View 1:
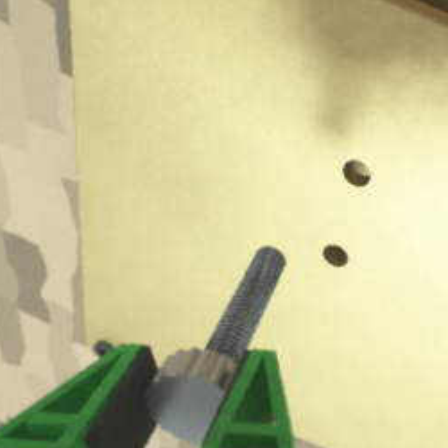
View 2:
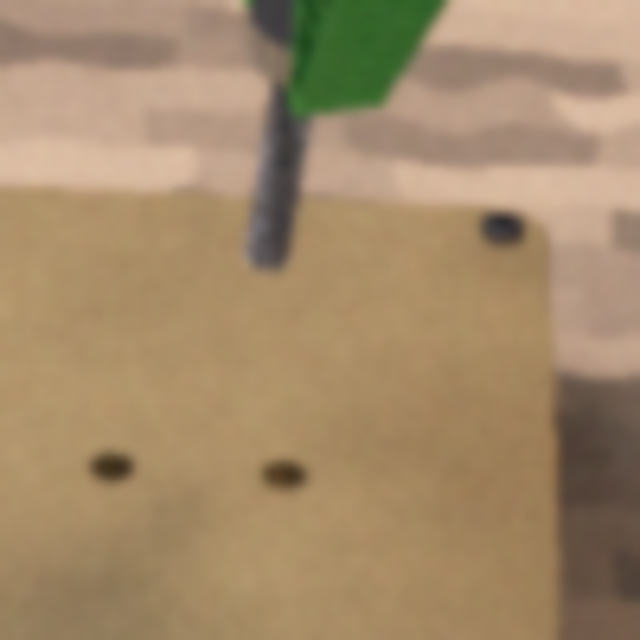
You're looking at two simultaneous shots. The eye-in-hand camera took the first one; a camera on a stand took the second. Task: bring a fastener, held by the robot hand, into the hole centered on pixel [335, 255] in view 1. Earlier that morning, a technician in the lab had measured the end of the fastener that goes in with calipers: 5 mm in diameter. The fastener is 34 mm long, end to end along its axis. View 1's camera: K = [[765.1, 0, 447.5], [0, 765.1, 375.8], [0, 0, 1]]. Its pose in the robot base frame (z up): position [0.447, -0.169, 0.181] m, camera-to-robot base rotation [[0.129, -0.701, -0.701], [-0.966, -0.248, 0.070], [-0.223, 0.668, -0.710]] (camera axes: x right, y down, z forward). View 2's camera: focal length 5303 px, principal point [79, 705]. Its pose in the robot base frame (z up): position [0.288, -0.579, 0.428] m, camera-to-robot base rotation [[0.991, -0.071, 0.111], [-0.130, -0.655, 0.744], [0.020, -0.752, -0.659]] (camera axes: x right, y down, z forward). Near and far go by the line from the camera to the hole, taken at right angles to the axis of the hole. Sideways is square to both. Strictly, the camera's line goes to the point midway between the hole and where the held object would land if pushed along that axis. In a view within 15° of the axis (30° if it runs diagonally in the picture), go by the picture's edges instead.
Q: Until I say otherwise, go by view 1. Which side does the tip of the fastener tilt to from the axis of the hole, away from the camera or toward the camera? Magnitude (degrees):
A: 6° away
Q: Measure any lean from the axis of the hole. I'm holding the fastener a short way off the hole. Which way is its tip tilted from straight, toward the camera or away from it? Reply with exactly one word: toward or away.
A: away
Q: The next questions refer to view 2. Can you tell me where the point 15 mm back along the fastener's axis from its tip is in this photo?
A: [283, 153]
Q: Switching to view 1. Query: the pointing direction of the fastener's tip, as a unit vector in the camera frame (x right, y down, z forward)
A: [0.09, -0.65, 0.75]
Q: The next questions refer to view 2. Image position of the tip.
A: [266, 258]
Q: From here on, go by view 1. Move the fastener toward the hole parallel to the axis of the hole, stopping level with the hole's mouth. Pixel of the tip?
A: [326, 178]
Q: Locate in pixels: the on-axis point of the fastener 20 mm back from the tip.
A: [230, 339]
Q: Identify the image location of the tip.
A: [271, 258]
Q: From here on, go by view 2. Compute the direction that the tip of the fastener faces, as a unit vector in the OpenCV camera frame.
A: [-0.09, 0.67, 0.74]
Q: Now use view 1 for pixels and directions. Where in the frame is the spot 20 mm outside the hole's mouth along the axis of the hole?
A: [297, 320]
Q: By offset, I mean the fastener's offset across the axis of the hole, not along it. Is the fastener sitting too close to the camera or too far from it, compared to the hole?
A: Too close
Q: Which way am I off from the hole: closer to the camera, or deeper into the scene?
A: Closer to the camera.
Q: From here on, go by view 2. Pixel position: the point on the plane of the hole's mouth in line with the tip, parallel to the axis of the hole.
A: [256, 445]
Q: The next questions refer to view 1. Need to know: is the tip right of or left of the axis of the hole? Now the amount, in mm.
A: 8.7 mm left
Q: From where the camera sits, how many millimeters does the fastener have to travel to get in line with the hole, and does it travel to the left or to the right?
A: 8.7 mm, to the right
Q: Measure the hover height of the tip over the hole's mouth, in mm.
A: 25.4
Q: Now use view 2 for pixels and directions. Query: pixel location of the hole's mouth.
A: [112, 467]
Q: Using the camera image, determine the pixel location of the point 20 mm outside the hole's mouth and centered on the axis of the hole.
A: [116, 320]
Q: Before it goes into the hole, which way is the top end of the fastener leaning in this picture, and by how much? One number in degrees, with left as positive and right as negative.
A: -4°
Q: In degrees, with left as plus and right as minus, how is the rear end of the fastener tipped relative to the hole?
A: -4°
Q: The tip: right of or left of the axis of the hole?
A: Right
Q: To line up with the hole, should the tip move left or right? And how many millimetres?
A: 15.7 mm left
